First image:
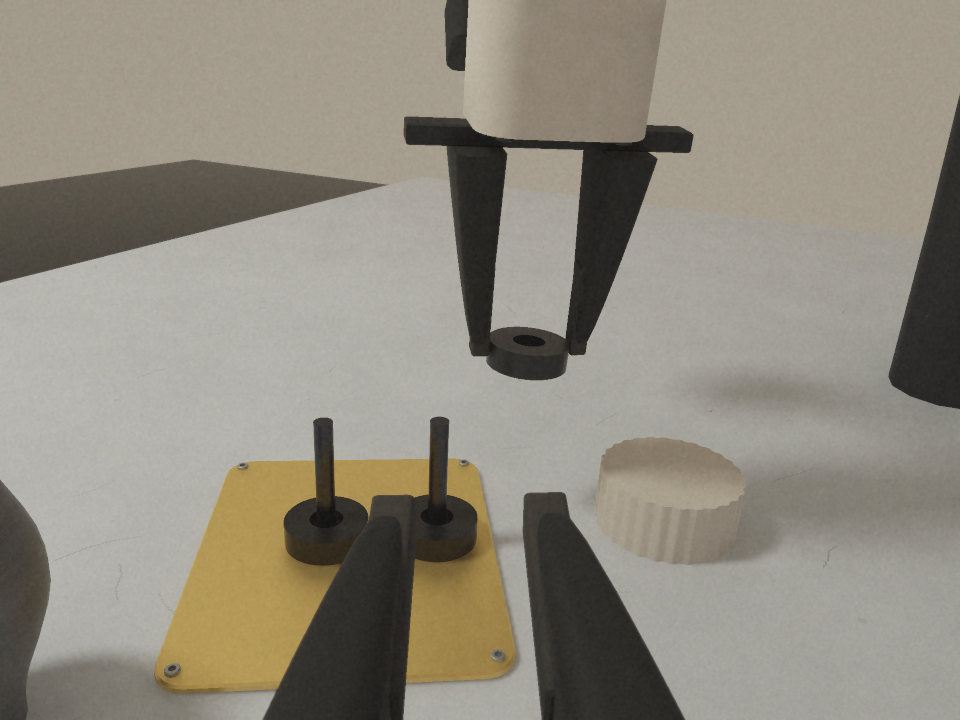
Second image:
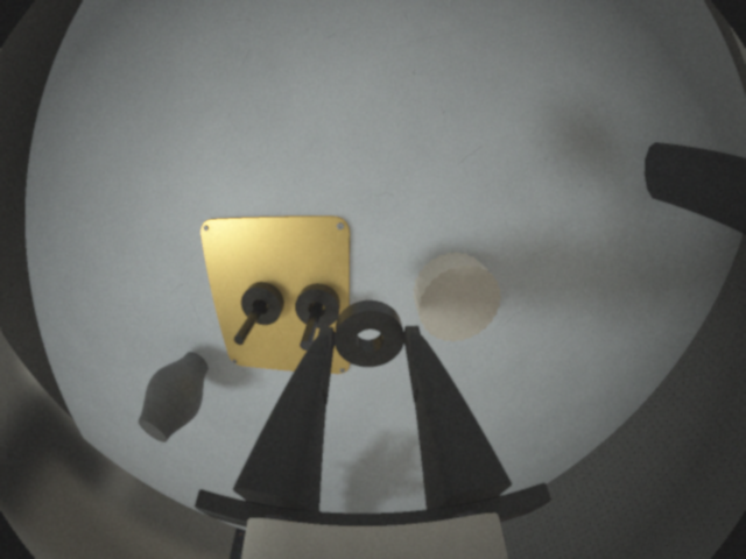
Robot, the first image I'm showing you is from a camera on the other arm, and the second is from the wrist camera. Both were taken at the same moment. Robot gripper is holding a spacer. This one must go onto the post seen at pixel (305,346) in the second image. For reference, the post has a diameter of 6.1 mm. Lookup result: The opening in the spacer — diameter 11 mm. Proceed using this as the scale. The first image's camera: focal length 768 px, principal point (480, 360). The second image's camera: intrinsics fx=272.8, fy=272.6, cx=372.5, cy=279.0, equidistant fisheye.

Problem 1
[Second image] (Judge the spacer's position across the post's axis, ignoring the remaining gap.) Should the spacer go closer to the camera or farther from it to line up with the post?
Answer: Farther
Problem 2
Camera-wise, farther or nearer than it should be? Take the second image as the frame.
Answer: Nearer
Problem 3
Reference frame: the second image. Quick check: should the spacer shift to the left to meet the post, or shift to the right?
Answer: It should shift to the left.
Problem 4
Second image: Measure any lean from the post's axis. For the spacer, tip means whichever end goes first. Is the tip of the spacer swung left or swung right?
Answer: It's swung left.
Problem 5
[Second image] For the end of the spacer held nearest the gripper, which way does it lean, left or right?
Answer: right
